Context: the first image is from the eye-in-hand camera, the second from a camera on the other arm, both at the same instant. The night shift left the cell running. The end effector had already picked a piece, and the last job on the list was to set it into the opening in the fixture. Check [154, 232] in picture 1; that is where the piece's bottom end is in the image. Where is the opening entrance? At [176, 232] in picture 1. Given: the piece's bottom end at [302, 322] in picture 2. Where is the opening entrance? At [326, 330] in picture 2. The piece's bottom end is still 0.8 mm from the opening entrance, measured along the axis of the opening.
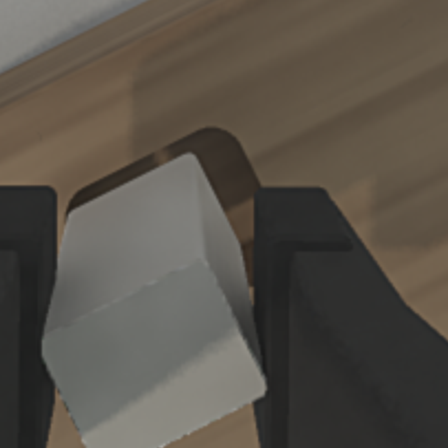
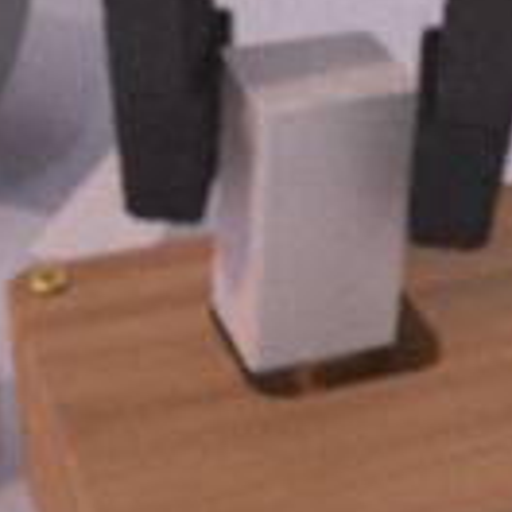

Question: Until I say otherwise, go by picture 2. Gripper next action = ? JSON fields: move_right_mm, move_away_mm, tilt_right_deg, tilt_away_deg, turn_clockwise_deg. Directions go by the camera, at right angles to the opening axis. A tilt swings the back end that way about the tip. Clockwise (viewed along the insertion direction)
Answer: {"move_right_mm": 3.0, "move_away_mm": -0.4, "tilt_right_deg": 0, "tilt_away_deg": 0, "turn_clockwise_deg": 0}
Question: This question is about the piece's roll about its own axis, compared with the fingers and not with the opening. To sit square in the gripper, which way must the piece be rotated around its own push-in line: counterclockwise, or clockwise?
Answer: It must be rotated clockwise, by 27 degrees.
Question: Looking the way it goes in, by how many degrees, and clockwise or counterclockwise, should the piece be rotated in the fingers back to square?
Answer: It should be rotated 27° clockwise back to square.
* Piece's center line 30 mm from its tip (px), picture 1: [152, 340]
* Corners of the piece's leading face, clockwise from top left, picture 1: [64, 213], [192, 149], [243, 251], [115, 316]
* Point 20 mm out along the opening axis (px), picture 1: [180, 297]
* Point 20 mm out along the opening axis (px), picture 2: [336, 194]
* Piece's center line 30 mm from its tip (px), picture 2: [315, 110]
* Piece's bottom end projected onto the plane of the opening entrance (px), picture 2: [302, 326]
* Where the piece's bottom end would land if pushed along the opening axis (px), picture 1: [154, 230]
